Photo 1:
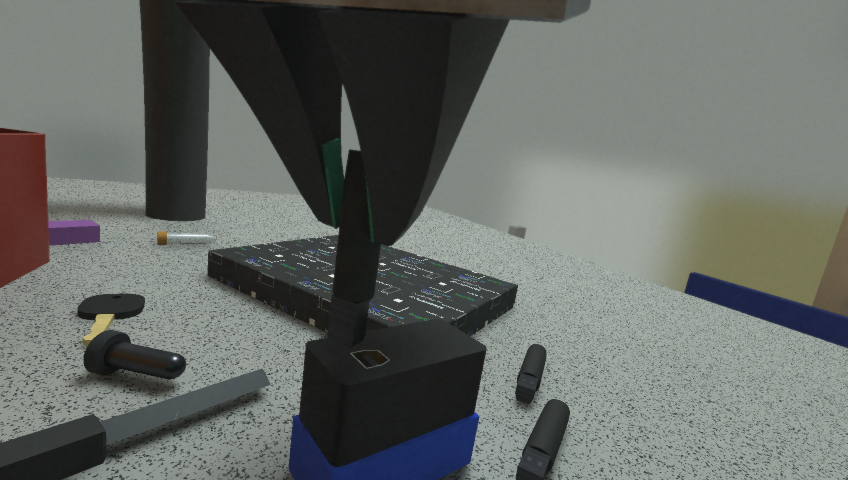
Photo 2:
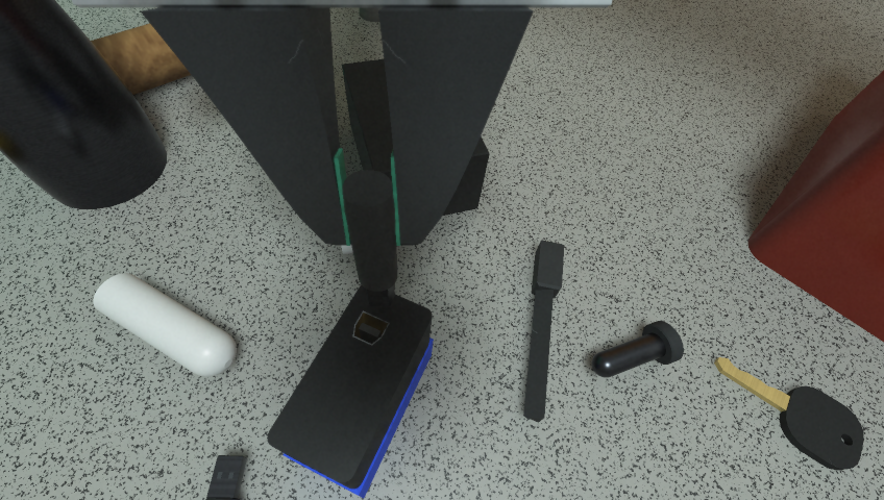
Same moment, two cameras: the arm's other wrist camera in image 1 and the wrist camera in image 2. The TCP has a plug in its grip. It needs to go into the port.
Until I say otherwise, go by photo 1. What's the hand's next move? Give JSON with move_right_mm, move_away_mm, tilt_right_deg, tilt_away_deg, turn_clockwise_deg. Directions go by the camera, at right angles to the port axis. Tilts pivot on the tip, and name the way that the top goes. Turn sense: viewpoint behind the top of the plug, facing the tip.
{"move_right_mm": 6.8, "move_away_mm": 4.5, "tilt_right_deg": 0, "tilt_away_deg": 0, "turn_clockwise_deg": 24}
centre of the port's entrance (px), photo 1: (371, 357)
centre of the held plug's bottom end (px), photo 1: (348, 338)
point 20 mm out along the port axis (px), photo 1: (380, 289)
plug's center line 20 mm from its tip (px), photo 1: (356, 265)
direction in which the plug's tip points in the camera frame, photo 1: [-0.15, 0.97, 0.20]
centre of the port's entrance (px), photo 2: (369, 328)
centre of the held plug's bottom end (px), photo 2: (380, 295)
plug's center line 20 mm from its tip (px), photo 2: (376, 260)
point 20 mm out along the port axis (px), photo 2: (363, 299)
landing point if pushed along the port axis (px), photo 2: (382, 306)
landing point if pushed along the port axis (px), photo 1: (345, 363)
